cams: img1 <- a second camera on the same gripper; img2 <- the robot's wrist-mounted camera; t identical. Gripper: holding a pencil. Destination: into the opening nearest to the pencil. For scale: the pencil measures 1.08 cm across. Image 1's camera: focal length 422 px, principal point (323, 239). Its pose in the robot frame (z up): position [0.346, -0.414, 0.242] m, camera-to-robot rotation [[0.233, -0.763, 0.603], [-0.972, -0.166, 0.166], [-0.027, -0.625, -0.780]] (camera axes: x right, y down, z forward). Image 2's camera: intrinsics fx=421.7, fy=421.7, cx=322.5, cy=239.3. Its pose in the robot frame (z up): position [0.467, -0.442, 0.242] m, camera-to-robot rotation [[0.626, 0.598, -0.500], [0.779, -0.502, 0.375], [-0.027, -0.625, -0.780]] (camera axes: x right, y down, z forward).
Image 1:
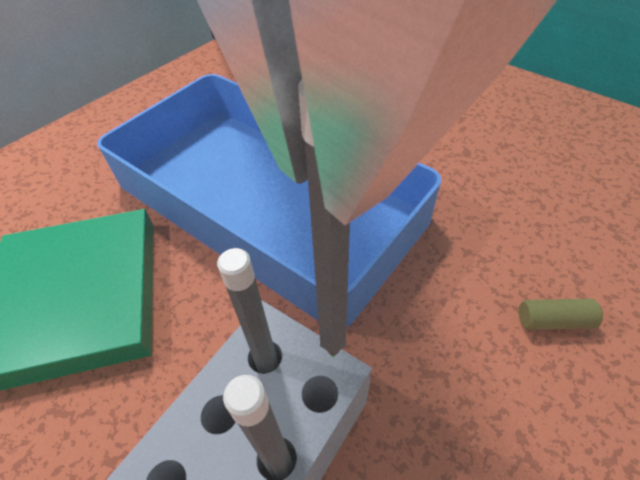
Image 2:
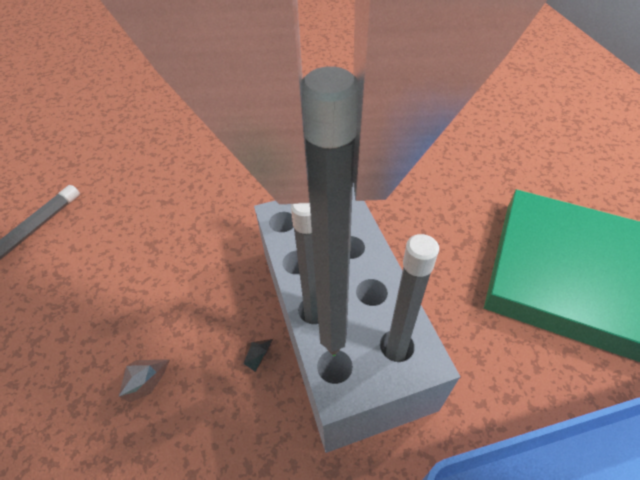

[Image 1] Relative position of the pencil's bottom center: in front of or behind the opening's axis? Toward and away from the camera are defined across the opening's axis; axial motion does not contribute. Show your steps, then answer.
Image 1: bottom at (333, 356), opening at (319, 393)
Image 2: bottom at (333, 354), opening at (334, 366)
Let g be the gap along the axis, d the offset away from image 1's camera, and s the offset to the right in image 1
s ≈ 6.5 mm
In image 1 it looks 13.4 mm out along the axis: 0.32 g + 0.95 d - 0.05 s = 13.4
In image 2 it looks 4.4 mm out along the axis: 0.37 g - 0.53 d - 0.76 s = 4.4
Solving: g = 31.0 mm, d = 4.0 mm
Final answer: behind
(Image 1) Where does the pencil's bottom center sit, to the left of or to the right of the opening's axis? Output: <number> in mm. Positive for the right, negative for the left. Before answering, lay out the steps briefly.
Bottom at (333, 356), opening at (319, 393)
Gap along the axis ≈ 30.8 mm
Pushed straight in, it lands at (333, 383)
Its miss has a component of 14.5 px to the right
Scale that way ≈ 2.22 px/mm
Offset = 14.5 / 2.22 = 6.5 mm
Final answer: 6.5
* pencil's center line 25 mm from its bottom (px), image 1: (332, 326)
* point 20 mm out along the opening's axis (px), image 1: (318, 377)
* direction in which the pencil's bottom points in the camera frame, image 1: [0.03, 0.62, 0.78]
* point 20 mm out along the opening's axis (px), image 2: (334, 348)
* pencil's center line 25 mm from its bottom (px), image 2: (333, 325)
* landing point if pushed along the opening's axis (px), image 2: (334, 382)
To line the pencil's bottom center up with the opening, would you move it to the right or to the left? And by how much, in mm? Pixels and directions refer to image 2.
0.4 mm right
